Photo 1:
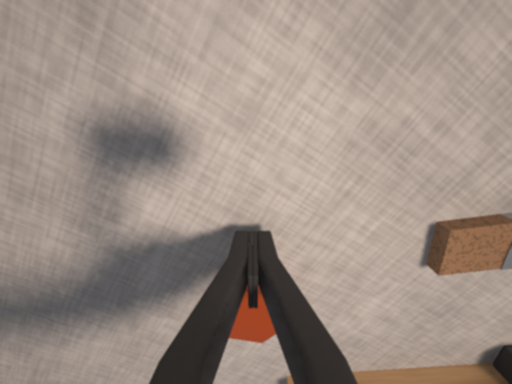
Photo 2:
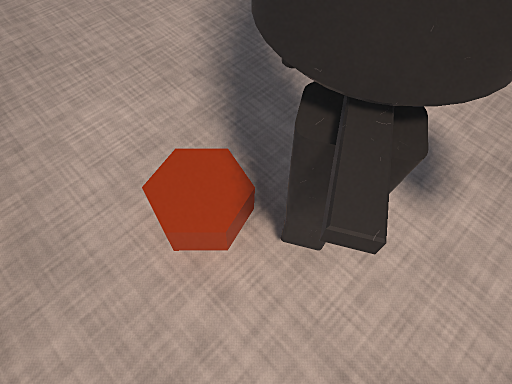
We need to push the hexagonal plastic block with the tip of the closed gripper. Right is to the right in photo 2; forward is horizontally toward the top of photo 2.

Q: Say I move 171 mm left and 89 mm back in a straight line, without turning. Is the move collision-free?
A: No
